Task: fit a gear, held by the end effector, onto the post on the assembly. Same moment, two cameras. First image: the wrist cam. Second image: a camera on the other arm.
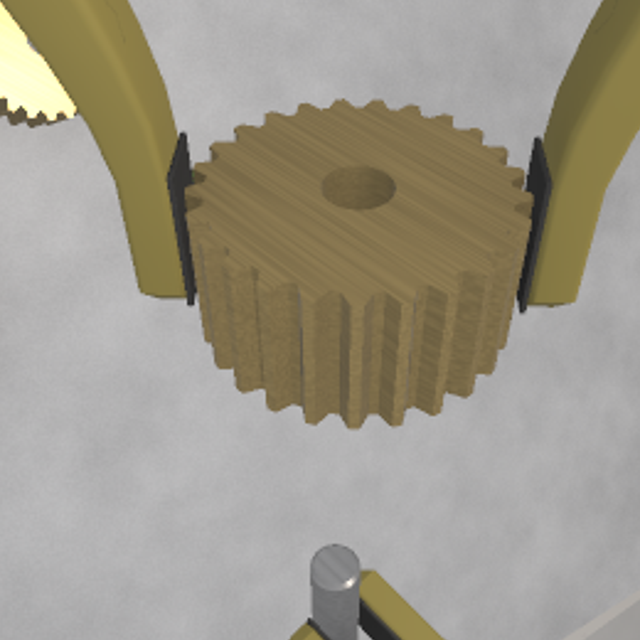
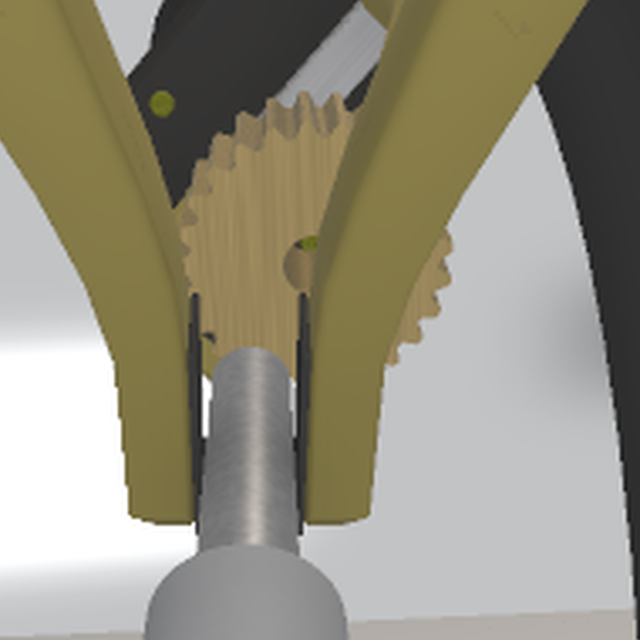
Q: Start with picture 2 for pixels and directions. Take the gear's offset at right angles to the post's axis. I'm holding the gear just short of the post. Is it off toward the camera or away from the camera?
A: It's off away from the camera.

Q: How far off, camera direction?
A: 5 mm too far from the camera.

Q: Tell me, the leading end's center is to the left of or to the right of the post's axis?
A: Right

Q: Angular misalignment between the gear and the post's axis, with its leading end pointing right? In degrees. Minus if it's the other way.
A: 0

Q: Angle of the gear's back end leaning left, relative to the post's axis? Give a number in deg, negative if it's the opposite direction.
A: 0
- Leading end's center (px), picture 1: (354, 308)
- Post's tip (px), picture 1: (335, 565)
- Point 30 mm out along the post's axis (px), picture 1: (334, 453)
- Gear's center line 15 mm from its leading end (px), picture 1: (357, 216)
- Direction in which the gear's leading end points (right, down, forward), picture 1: [0.00, 0.73, 0.68]
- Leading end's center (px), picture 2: (313, 265)
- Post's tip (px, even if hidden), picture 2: (250, 381)
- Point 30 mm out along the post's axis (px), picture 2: (252, 280)
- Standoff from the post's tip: 49 mm
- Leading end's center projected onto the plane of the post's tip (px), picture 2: (331, 420)
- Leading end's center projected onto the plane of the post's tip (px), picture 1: (350, 514)

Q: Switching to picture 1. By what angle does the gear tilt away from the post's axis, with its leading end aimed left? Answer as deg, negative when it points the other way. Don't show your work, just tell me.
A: 0
